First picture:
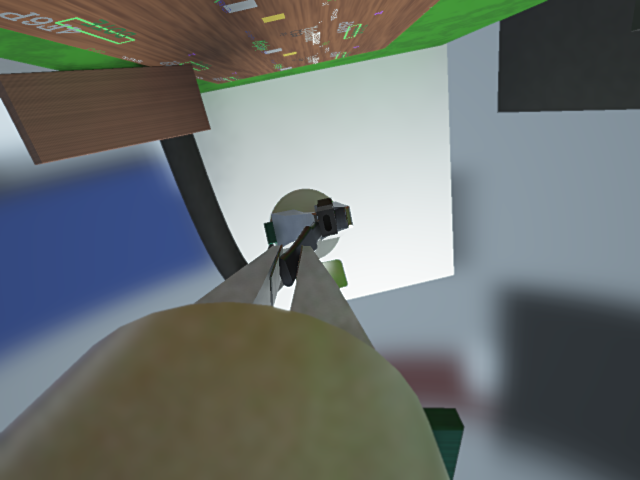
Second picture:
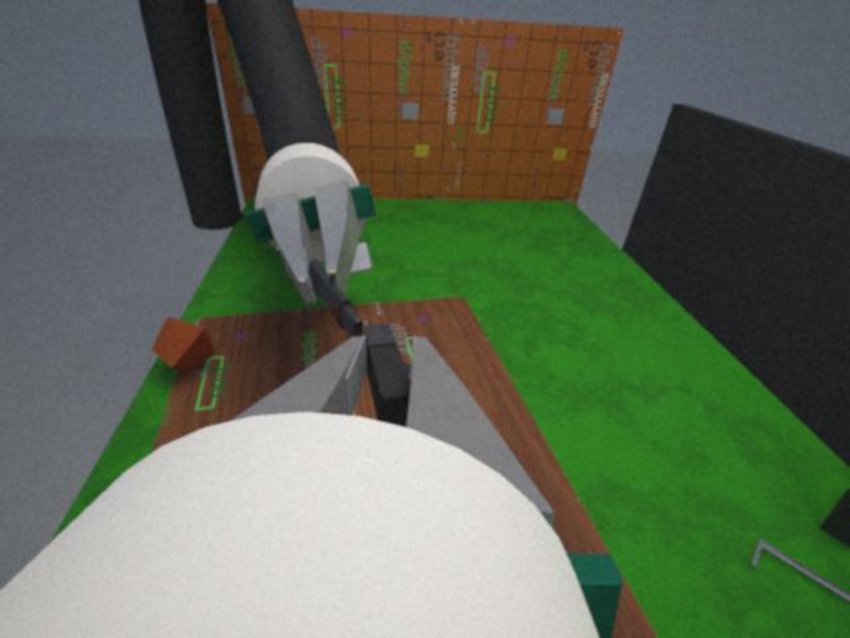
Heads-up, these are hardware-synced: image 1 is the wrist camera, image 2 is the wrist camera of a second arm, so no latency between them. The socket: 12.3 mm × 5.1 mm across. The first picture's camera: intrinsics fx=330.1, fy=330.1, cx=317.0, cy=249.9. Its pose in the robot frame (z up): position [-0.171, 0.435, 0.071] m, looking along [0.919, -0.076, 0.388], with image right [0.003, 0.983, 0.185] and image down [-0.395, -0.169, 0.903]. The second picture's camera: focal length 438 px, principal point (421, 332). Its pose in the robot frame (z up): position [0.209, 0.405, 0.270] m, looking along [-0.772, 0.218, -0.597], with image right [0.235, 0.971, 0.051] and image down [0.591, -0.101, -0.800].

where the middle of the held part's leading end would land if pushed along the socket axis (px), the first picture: (317, 225)
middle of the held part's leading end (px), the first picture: (317, 229)

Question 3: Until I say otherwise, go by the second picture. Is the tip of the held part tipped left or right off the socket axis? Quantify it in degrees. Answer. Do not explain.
right, 16 degrees
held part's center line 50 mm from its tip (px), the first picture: (291, 263)

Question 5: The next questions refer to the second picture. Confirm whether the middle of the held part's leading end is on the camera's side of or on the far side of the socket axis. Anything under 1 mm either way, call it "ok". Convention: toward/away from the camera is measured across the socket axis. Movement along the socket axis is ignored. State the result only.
camera's side

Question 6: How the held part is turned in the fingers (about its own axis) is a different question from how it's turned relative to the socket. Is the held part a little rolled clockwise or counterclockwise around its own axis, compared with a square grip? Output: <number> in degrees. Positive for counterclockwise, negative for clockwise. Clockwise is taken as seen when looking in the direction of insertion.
18
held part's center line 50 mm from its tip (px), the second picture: (320, 281)
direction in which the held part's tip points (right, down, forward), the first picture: [0.29, -0.44, 0.85]
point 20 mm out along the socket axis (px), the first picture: (327, 230)
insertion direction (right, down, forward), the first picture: [0.02, -0.32, 0.95]
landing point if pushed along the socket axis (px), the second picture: (360, 343)
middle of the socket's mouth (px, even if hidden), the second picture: (376, 342)

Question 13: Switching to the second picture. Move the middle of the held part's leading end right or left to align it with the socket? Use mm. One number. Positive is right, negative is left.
6.9

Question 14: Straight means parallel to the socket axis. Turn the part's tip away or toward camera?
toward

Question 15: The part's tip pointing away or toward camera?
away
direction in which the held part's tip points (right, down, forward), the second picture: [0.51, 0.54, -0.67]
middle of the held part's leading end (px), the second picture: (358, 331)
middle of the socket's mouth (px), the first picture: (327, 223)
